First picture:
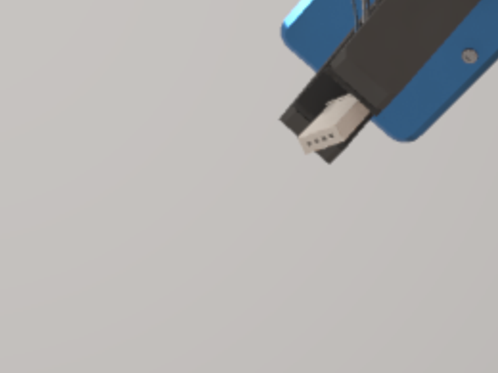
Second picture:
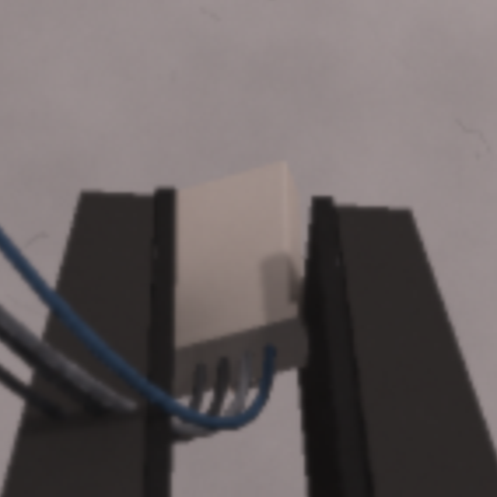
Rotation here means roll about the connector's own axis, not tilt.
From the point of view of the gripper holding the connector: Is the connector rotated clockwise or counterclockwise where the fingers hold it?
counterclockwise
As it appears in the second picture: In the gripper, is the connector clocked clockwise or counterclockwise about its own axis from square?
counterclockwise
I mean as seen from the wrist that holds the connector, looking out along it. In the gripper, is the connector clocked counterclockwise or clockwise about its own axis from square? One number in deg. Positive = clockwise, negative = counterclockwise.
-23
